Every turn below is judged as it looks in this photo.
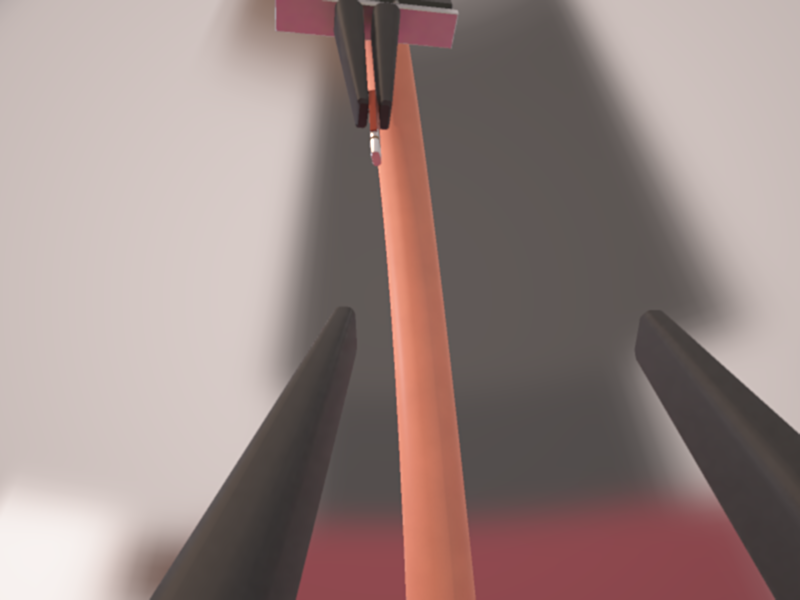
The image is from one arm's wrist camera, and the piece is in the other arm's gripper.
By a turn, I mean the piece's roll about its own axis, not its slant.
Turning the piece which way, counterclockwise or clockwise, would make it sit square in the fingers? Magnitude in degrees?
clockwise, 16.8 deg
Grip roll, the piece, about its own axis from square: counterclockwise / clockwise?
counterclockwise
